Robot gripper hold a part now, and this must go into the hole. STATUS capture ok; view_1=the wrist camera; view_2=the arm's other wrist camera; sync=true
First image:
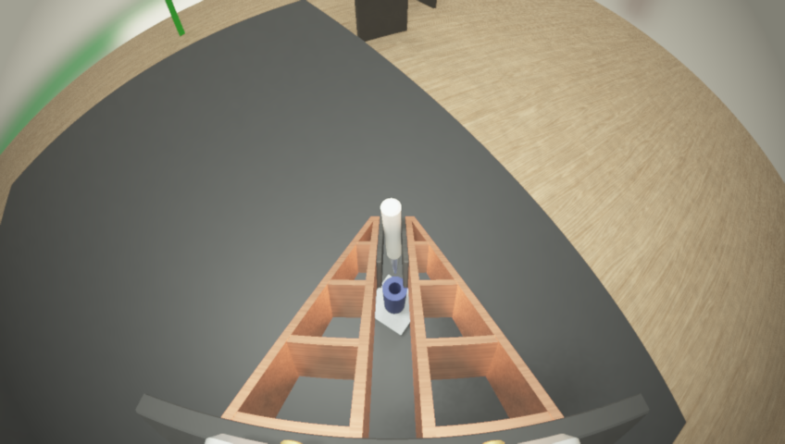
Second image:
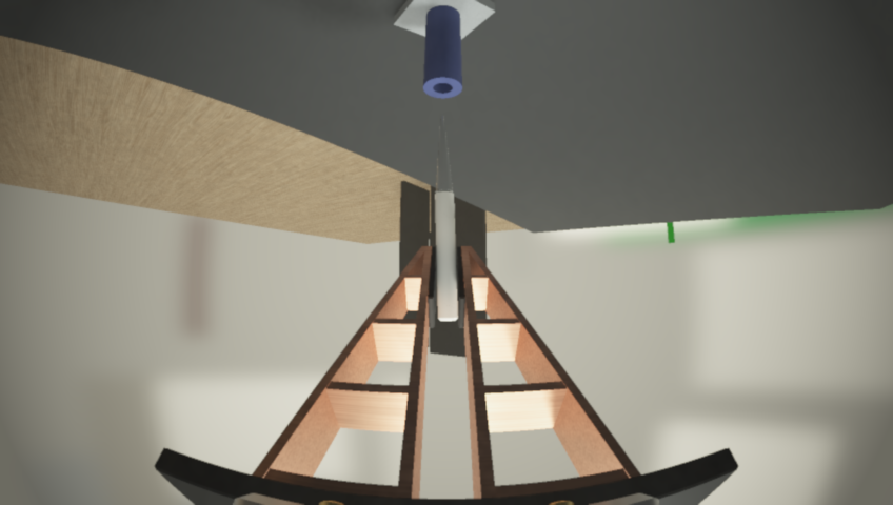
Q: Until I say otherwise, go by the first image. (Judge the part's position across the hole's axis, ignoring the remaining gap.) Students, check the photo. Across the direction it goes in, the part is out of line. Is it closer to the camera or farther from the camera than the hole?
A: Farther
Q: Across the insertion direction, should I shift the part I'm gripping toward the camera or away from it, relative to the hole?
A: I should shift it toward the camera.
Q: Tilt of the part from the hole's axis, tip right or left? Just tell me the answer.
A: Right
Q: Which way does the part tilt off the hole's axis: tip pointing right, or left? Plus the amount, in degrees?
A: Right, 1.6°
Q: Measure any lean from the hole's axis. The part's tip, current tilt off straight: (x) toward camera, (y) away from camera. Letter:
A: y
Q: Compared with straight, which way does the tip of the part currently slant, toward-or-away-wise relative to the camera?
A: Away from the camera
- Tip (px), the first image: (395,272)
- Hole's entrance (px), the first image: (394,288)
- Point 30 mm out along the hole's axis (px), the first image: (395,274)
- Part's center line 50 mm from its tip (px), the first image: (393,243)
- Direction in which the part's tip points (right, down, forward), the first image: [0.03, 0.44, 0.90]
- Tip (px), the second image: (442,116)
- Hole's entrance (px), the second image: (442,88)
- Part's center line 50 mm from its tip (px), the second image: (445,223)
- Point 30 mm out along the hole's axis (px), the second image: (442,148)
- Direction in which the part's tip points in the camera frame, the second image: [-0.03, -0.99, 0.15]
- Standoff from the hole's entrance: 10.5 mm
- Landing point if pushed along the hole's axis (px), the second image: (442,97)
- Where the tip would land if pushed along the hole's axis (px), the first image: (395,277)
